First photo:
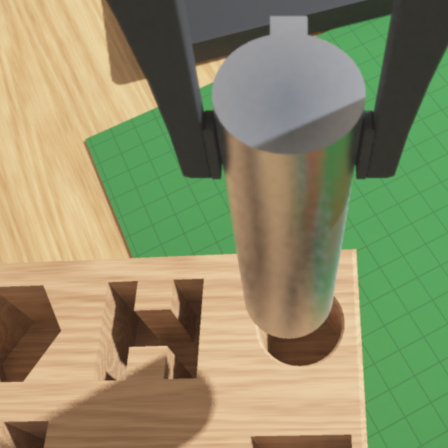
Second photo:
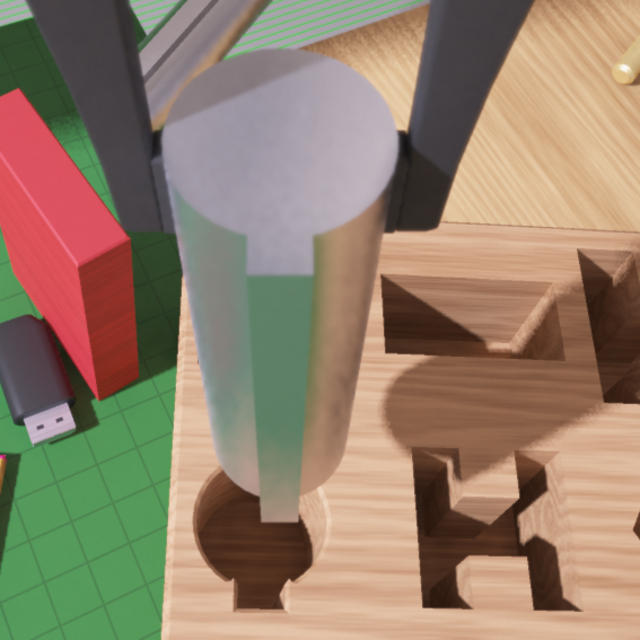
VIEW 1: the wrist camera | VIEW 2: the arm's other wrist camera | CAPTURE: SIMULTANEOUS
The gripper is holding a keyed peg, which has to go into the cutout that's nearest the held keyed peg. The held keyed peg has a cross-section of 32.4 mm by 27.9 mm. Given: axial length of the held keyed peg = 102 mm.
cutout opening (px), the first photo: (299, 323)
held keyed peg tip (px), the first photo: (288, 294)
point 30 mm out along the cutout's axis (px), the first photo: (292, 293)
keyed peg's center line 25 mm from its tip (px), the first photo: (288, 262)
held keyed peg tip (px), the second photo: (279, 432)
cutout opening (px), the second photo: (262, 519)
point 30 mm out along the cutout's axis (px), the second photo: (273, 484)
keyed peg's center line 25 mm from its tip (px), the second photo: (279, 385)
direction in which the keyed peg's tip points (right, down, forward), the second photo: [0.00, 0.52, 0.86]
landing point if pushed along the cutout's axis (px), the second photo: (261, 494)
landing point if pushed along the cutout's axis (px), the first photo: (300, 339)

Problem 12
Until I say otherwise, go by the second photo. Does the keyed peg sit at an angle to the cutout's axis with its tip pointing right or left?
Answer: right

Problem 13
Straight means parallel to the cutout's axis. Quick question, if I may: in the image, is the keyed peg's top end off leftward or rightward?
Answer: It is off 5° leftward.

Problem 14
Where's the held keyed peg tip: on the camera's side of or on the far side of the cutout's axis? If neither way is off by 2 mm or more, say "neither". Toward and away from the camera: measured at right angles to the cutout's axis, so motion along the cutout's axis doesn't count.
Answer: far side

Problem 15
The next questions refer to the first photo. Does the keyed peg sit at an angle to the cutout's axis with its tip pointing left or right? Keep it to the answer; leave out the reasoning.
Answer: left

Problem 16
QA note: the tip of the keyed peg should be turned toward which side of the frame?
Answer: Right
